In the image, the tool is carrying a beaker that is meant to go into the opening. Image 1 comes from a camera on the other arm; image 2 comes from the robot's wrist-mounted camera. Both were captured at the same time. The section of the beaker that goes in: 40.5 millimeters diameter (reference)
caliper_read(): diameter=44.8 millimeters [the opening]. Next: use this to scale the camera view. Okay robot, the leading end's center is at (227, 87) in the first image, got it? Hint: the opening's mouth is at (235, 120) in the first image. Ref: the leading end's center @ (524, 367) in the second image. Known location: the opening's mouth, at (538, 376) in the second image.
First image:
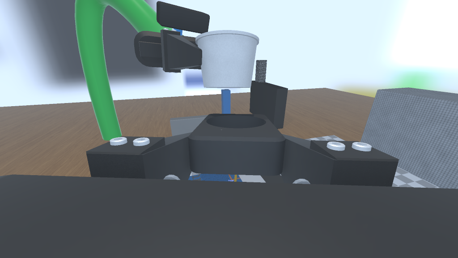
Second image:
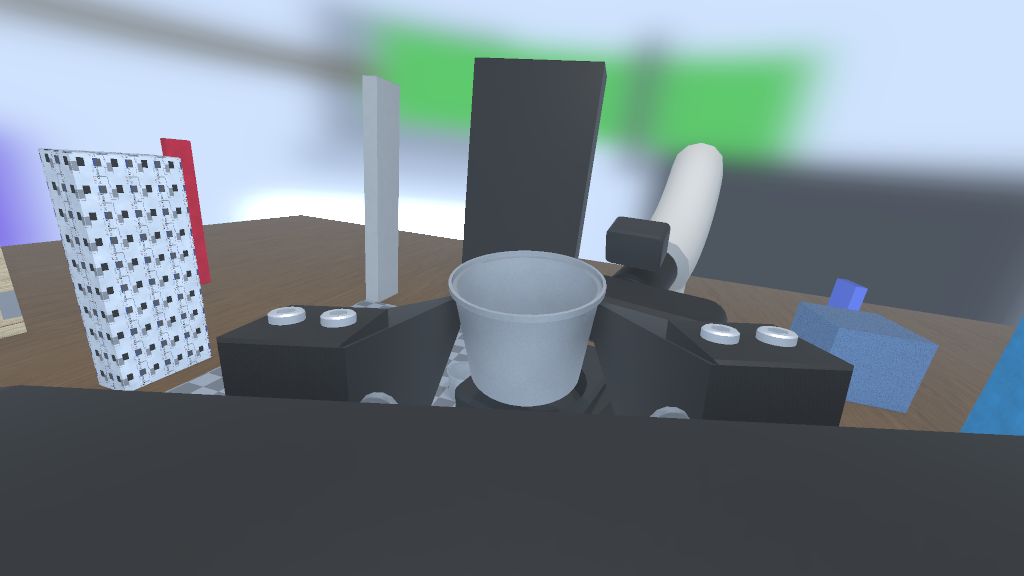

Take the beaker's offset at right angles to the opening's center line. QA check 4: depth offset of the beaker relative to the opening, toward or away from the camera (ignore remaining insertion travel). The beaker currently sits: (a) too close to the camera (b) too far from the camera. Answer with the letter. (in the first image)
b
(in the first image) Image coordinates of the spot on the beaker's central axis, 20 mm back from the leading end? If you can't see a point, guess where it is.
(227, 63)
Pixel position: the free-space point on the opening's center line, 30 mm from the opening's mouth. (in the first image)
(236, 79)
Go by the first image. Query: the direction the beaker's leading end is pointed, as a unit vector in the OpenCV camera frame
[0.00, 0.98, 0.22]
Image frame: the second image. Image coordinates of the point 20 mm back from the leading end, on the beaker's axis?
(525, 321)
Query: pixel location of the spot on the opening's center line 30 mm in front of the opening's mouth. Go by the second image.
(541, 319)
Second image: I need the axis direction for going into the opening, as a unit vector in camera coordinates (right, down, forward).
[-0.02, 0.92, 0.40]
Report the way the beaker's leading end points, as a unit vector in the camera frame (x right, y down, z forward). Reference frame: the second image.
[0.00, 0.90, 0.44]
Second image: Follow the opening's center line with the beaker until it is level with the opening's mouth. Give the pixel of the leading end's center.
(522, 416)
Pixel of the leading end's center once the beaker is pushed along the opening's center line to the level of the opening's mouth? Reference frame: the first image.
(227, 114)
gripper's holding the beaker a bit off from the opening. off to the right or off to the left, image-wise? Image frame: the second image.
to the left
